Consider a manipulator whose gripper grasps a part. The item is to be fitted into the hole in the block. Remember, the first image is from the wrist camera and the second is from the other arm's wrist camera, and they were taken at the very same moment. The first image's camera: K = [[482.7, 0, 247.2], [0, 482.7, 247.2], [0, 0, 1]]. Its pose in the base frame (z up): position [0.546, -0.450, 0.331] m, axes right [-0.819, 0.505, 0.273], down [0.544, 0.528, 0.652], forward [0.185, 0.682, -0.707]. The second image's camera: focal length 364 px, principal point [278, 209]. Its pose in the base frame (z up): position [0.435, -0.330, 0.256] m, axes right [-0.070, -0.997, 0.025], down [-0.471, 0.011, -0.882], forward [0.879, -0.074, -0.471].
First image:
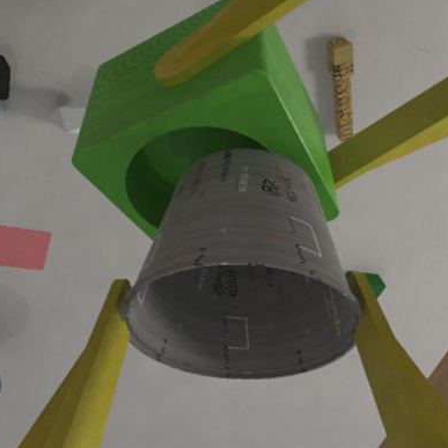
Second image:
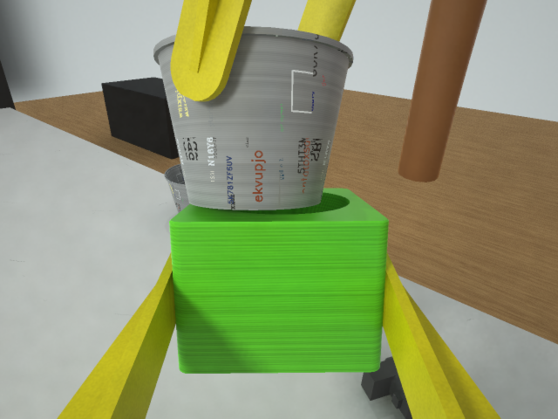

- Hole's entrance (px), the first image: [206, 191]
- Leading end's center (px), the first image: [245, 202]
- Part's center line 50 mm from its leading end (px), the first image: [241, 316]
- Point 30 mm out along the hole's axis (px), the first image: [204, 253]
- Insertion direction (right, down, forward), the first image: [-0.03, -0.78, 0.62]
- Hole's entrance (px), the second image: [281, 199]
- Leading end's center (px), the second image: [255, 200]
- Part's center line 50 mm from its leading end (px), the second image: [255, 76]
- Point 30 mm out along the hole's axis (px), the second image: [281, 131]
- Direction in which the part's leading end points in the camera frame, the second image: [-0.01, 0.99, 0.15]
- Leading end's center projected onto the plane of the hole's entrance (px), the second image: [255, 204]
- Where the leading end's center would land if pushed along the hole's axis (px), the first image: [245, 199]
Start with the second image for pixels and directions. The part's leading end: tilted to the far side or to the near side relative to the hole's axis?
Near side
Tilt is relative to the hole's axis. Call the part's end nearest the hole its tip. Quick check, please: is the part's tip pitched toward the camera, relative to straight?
Yes
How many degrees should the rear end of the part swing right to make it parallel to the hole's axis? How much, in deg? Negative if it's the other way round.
-1
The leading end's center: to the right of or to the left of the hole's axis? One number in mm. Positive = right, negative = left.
-11
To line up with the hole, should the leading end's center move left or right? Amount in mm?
Right, 11 mm
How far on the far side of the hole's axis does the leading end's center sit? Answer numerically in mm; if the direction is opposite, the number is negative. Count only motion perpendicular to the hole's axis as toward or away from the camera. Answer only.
-11
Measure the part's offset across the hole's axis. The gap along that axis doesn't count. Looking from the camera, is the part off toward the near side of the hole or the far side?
Near side
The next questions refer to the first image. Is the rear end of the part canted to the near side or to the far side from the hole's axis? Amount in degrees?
Far side, 1 degree
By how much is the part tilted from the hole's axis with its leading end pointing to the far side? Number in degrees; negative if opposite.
-1
